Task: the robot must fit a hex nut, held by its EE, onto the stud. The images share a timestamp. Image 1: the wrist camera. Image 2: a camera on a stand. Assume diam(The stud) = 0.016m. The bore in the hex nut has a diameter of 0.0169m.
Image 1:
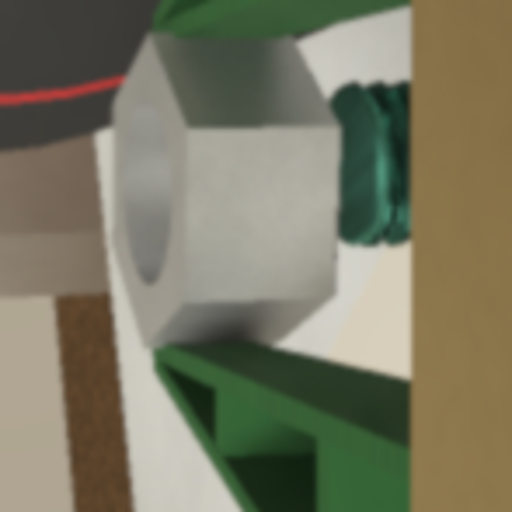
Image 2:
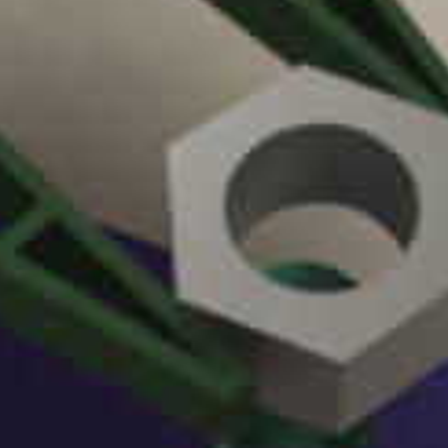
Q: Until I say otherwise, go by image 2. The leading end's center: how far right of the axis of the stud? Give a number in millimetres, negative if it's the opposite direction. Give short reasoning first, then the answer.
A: Leading end at (317, 284), stud at (299, 331)
Gap along the axis ≈ 5.8 mm
Pushed straight on, it lands at (316, 316)
Its miss has a component of 16.5 px right
Scale that way ≈ 10.87 px/mm
Offset = 16.5 / 10.87 = 1.5 mm
So: +1.5

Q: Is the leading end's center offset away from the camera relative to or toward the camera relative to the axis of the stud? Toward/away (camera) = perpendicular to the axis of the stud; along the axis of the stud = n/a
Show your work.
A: Image 2: leading end at (317, 284), stud at (299, 331)
Image 1: leading end at (286, 190), stud at (344, 165)
Let g be the gap along the axis, d the offset away from image 2's camera, and s the offset to the right in image 2
s ≈ 1.5 mm
In image 2 it looks 4.1 mm out along the axis: 0.49 g + 0.87 d - 0.01 s = 4.1
In image 1 it looks 5.3 mm out along the axis: 0.92 g - 0.27 d + 0.29 s = 5.3
Solving: g = 5.7 mm, d = 1.5 mm
So: Away
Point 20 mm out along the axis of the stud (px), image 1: (139, 172)
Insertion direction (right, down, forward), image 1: [0.98, -0.04, 0.17]
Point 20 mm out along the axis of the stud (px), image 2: (303, 213)
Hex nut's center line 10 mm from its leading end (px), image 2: (321, 227)
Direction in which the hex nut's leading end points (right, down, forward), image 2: [-0.07, 0.69, 0.72]
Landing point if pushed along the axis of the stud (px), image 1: (345, 188)
